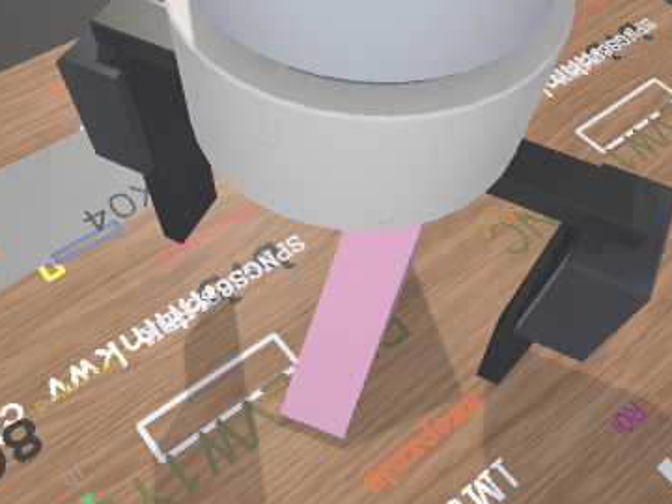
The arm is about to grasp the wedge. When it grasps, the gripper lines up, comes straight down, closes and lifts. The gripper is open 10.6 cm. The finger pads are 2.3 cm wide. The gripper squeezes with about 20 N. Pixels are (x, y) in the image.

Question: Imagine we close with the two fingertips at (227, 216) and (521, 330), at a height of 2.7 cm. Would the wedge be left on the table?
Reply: No.
